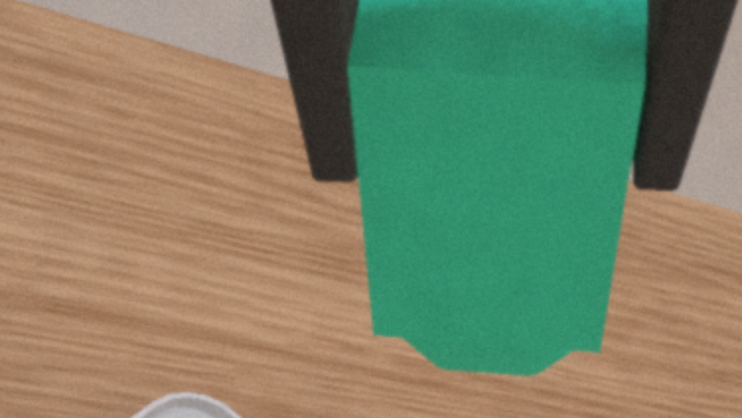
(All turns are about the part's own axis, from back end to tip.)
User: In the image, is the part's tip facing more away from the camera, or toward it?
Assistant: away
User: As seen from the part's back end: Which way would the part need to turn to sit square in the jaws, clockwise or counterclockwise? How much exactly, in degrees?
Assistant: counterclockwise, 3°
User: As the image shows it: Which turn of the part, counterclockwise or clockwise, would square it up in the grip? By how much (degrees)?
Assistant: counterclockwise, 3°
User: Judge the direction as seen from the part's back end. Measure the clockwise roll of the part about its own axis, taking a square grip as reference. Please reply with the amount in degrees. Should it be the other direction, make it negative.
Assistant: 3
